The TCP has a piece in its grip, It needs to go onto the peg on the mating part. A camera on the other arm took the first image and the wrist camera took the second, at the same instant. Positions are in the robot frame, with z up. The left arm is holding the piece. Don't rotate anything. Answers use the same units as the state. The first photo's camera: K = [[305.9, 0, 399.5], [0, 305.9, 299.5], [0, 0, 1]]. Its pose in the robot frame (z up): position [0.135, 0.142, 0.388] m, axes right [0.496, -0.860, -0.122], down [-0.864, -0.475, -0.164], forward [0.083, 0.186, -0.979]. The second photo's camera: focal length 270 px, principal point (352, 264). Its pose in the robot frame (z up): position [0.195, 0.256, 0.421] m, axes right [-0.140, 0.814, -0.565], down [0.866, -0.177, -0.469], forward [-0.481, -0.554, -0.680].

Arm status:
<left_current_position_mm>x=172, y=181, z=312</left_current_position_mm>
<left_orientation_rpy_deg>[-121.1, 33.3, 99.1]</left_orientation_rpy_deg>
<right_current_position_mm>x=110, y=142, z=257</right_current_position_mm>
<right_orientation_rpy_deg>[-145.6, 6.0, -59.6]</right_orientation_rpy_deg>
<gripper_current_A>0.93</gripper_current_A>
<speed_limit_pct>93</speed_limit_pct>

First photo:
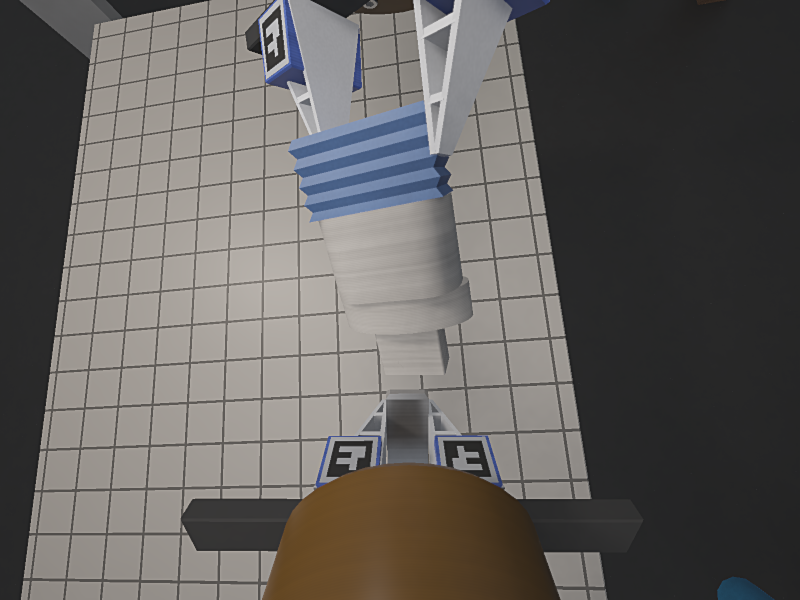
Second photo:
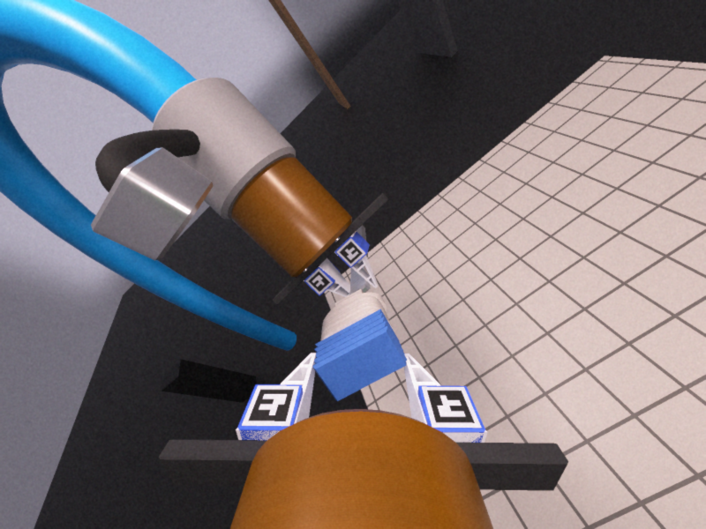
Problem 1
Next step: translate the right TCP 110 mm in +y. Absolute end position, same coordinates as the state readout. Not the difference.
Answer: x=110, y=252, z=257
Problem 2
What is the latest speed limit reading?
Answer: 93%
